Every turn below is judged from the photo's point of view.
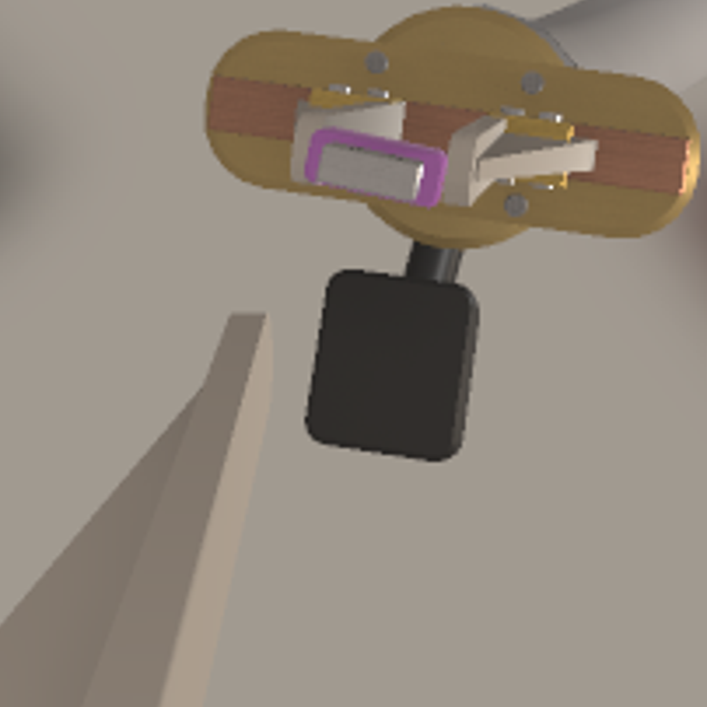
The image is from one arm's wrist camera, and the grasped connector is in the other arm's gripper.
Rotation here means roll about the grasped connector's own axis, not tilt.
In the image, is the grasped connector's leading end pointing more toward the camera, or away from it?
toward
